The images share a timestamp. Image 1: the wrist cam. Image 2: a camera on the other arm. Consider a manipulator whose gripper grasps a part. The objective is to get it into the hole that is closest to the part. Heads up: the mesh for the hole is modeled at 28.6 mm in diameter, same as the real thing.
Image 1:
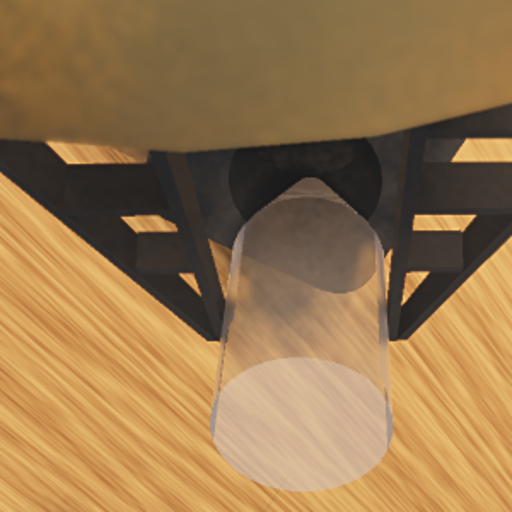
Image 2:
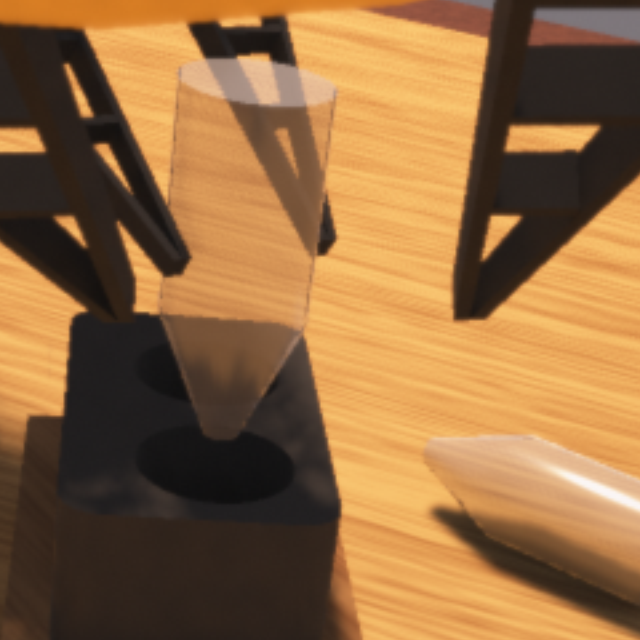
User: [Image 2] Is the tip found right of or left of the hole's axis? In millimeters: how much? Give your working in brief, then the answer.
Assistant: Tip at (220, 431), hole at (215, 462)
Gap along the axis ≈ 5.5 mm
Pushed straight in, it lands at (217, 458)
Its miss has a component of 1.7 px right
Scale that way ≈ 5.65 px/mm
Offset = 1.7 / 5.65 = 0.3 mm
Final answer: Right, 0.3 mm
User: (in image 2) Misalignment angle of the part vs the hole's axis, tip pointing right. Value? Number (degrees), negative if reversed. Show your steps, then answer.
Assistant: Tip at (220, 431)
50 mm back along its center line: (249, 159)
If it were straight, that would be at (249, 159)
The difference has a component of 0.2 px left
At about 6.21 px/mm, that's 0.2 / 6.21 = 0.0 mm
Its back end leans asin(0.0 / 50) = 0° that way
Final answer: 0
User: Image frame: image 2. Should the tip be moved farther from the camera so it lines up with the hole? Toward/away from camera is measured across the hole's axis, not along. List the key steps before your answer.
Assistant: Image 2: tip at (220, 431), hole at (215, 462)
Image 1: tip at (310, 192), hole at (305, 182)
Let g be the gap along the axis, d the offset away from image 2's camera, and s the offset to the right in image 2
s ≈ 0.3 mm
In image 2 it looks 5.5 mm out along the axis: 0.88 g + 0.48 d = 5.5
In image 1 it looks 1.7 mm out along the axis: 0.5 g - 0.75 d + 0.44 s = 1.7
Solving: g = 5.4 mm, d = 1.5 mm
Final answer: No
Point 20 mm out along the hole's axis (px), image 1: (302, 242)
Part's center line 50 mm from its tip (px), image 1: (304, 369)
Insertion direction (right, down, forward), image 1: [0.00, -0.69, 0.72]
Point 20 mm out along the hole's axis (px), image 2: (226, 361)
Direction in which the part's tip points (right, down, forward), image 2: [-0.13, 0.87, 0.48]
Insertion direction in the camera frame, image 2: [-0.13, 0.87, 0.48]
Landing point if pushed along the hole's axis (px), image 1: (311, 177)
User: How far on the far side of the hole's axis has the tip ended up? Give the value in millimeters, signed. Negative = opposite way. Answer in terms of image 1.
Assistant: -1.2
